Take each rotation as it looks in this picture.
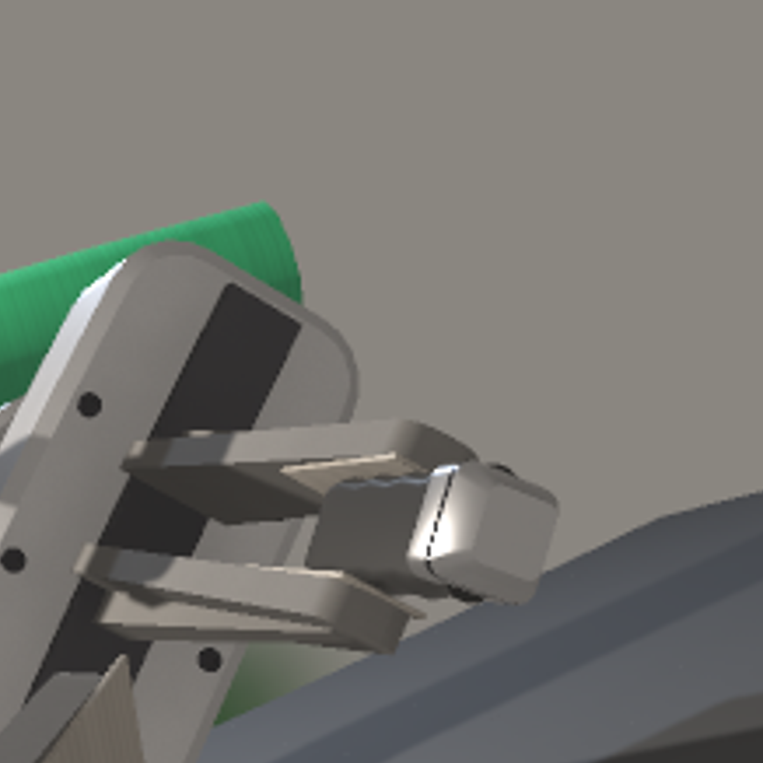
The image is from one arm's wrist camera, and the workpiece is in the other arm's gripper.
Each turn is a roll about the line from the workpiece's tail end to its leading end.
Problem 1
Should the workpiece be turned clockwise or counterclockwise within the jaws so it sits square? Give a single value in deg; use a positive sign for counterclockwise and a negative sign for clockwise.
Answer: -7
